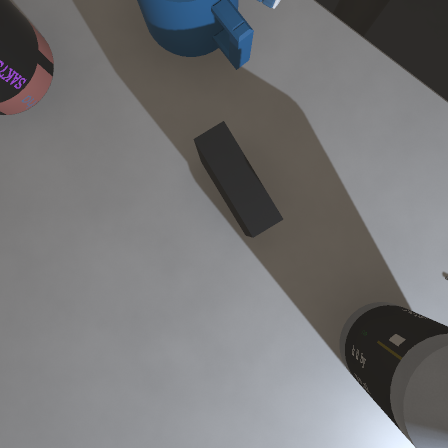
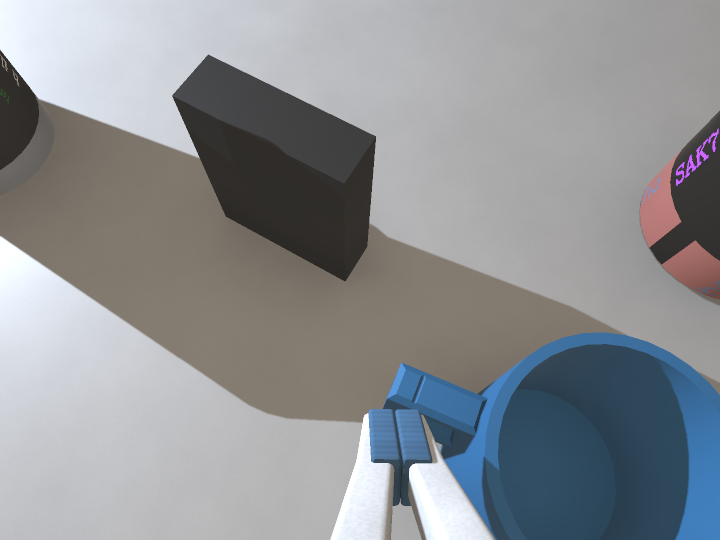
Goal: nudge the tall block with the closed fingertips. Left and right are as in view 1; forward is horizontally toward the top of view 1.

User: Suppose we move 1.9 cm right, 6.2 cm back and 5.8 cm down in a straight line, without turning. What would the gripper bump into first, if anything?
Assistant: Nothing
